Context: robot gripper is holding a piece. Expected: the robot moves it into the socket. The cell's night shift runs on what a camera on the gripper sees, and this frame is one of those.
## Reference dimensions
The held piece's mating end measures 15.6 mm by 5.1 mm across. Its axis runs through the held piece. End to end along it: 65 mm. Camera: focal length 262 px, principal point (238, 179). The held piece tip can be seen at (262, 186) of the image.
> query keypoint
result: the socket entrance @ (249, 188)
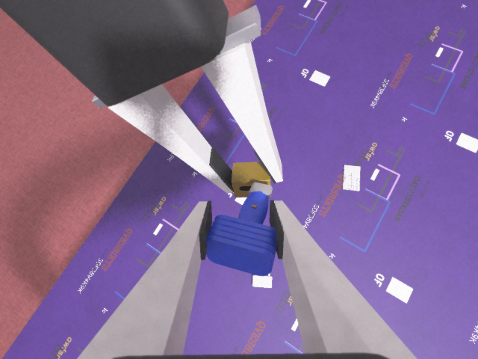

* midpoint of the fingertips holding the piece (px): (240, 211)
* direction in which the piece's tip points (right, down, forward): [0.29, -0.61, 0.74]
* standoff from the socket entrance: 7.4 mm
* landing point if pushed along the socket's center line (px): (262, 178)
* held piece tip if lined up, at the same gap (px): (248, 195)
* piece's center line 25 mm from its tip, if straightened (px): (262, 214)
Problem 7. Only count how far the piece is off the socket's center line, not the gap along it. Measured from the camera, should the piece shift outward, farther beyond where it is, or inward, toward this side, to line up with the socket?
Outward
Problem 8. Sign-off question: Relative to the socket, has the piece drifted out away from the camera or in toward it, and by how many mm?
In toward the camera, 11.7 mm
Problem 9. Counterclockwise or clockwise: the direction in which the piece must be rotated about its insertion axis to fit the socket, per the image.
counterclockwise
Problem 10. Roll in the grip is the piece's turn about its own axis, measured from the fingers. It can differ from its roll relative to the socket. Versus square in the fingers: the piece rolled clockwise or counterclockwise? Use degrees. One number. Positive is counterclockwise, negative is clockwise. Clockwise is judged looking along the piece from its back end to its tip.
-2.4
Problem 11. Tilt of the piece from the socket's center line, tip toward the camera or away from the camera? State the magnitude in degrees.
away, 9.9 deg
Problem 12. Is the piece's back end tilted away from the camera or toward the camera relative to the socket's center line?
toward
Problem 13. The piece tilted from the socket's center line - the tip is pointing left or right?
right
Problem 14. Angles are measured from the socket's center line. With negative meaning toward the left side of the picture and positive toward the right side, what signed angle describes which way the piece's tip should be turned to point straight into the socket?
-13.4°
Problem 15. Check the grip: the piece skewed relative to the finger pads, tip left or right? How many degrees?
right, 17.1 deg
